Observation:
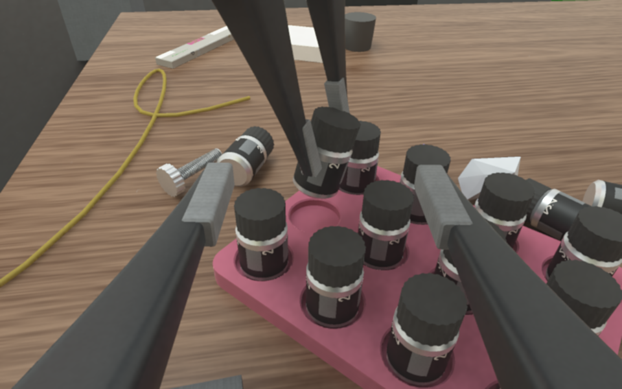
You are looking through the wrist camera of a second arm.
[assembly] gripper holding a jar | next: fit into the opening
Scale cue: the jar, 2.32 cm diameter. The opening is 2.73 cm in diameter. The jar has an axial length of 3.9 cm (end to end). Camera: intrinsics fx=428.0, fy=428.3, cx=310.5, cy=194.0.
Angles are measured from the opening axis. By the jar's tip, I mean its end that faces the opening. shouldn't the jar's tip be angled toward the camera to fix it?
no
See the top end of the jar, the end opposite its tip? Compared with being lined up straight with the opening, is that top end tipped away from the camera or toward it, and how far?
Away from the camera, 5 degrees.
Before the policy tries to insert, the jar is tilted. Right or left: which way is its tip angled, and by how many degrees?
Left, 14 degrees
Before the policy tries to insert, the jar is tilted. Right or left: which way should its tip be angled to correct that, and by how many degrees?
Right, 14 degrees
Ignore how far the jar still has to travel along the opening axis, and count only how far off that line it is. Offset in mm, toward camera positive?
5 mm
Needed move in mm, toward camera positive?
-5 mm
